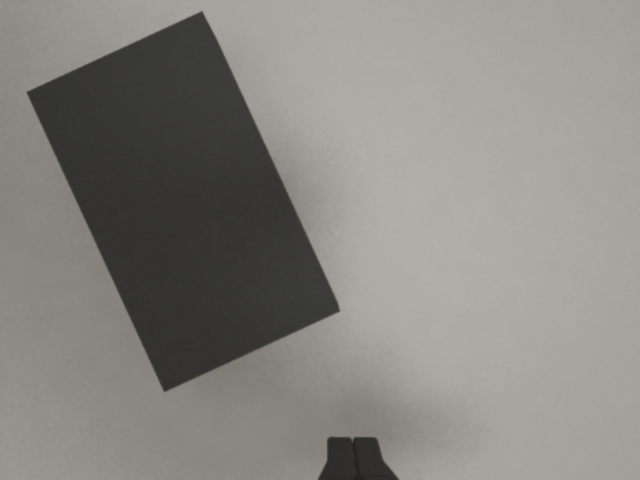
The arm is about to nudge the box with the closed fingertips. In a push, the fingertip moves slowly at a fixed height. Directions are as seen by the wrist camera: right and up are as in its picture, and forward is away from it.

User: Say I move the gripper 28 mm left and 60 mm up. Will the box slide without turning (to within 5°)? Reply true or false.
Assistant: false

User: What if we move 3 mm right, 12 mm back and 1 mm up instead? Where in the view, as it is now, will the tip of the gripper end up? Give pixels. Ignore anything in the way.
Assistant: [364, 473]

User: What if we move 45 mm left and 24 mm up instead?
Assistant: [204, 380]

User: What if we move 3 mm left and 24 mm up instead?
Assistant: [341, 377]

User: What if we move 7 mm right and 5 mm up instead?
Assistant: [376, 441]
